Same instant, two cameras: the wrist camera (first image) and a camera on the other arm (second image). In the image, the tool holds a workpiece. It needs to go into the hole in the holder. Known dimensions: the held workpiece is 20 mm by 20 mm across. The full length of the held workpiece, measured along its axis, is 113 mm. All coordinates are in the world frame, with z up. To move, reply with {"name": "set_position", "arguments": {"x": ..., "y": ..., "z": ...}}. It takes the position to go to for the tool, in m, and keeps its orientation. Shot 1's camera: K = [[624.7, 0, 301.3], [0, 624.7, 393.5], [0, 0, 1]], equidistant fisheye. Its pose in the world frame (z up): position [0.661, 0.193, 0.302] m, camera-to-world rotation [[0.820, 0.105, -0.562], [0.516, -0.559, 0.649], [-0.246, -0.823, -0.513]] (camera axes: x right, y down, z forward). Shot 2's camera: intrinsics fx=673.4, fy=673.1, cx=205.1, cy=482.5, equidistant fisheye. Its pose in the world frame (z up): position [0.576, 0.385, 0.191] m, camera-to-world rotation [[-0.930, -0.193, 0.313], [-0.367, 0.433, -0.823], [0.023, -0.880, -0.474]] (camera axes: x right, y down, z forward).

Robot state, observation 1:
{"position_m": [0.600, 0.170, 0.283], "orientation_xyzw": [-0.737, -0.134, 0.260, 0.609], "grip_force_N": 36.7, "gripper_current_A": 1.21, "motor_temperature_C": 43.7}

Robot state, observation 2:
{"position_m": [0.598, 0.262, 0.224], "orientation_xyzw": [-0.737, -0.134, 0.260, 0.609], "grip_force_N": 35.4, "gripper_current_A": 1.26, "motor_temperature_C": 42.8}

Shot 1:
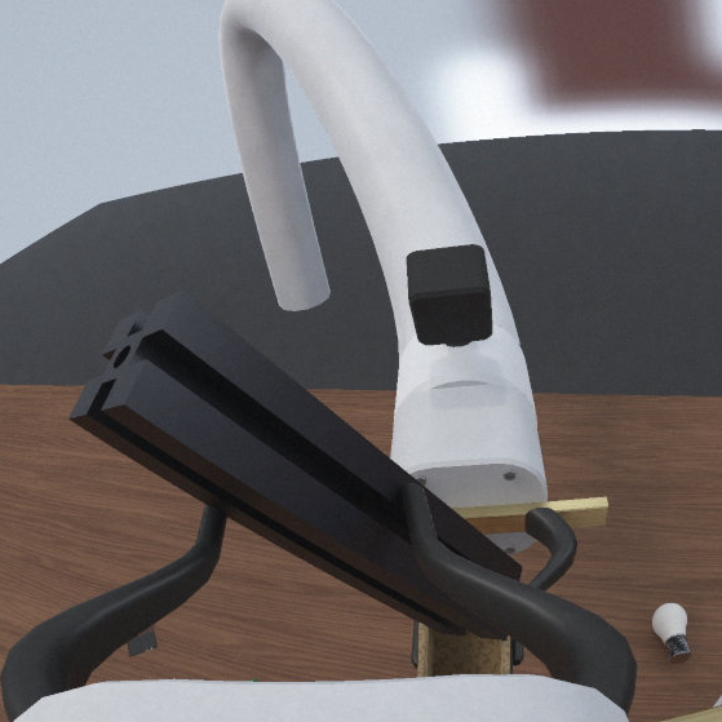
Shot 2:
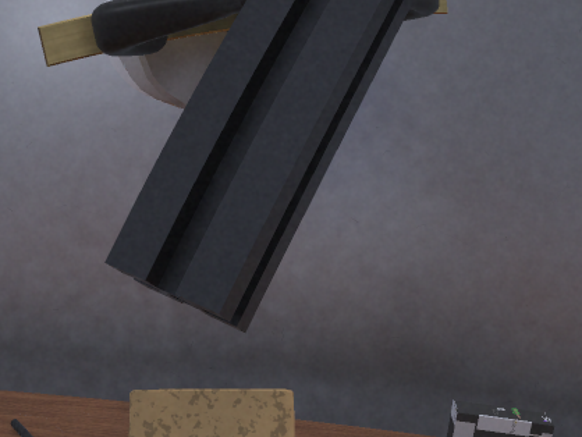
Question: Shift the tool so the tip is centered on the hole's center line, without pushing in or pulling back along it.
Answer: {"name": "set_position", "arguments": {"x": 0.597, "y": 0.250, "z": 0.218}}
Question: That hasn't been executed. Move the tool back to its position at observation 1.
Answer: {"name": "set_position", "arguments": {"x": 0.600, "y": 0.170, "z": 0.283}}
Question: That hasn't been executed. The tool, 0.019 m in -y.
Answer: {"name": "set_position", "arguments": {"x": 0.598, "y": 0.243, "z": 0.224}}
